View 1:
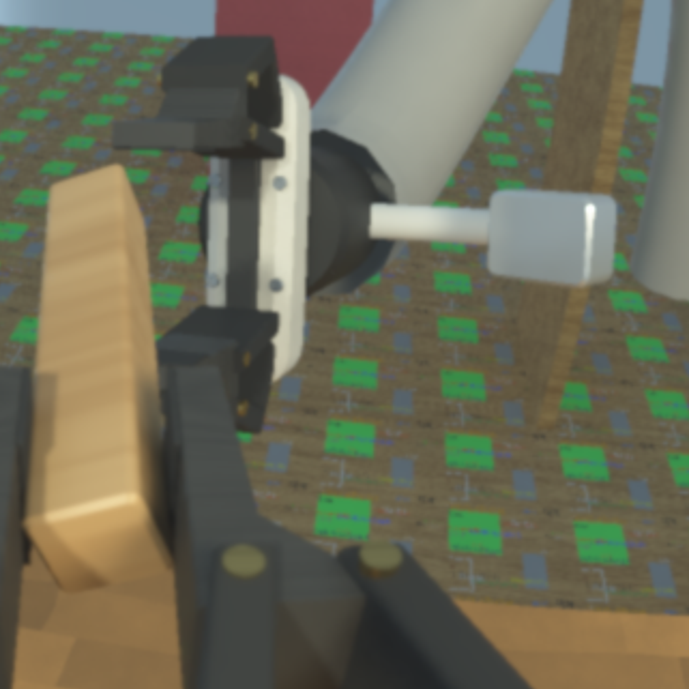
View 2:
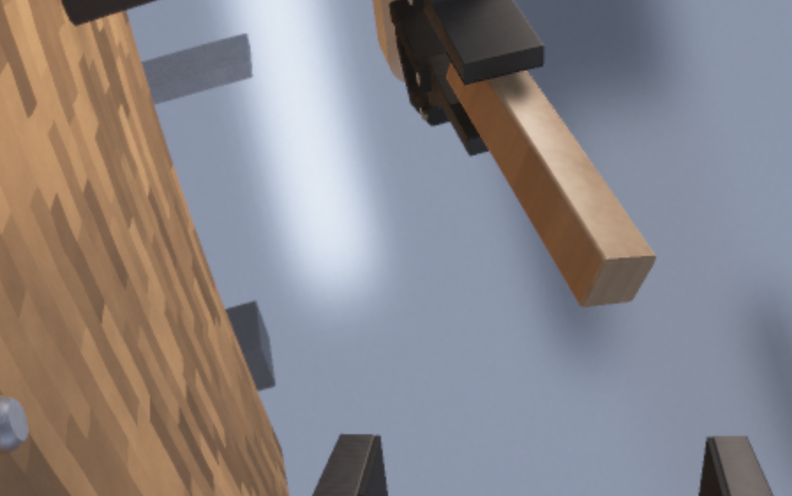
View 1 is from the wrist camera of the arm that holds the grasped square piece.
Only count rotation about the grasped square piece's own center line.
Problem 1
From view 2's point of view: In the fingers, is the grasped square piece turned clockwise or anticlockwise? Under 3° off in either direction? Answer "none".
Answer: Clockwise
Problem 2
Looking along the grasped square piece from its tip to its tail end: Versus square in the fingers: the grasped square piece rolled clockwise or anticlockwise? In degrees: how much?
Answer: Clockwise, 20°
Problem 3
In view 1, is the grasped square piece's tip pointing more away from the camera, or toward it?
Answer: Away
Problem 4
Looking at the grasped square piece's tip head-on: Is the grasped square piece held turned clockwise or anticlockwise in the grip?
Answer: Clockwise
